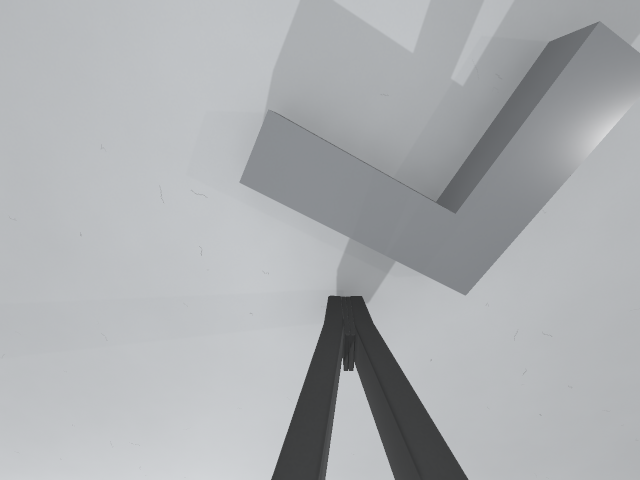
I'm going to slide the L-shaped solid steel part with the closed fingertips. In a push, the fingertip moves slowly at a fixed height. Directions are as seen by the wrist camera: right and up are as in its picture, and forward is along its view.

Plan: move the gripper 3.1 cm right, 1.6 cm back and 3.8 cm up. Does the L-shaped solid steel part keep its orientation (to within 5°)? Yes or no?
No

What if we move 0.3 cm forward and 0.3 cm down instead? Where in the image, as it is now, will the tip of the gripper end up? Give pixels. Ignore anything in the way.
[344, 315]

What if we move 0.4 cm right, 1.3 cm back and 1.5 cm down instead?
[355, 355]
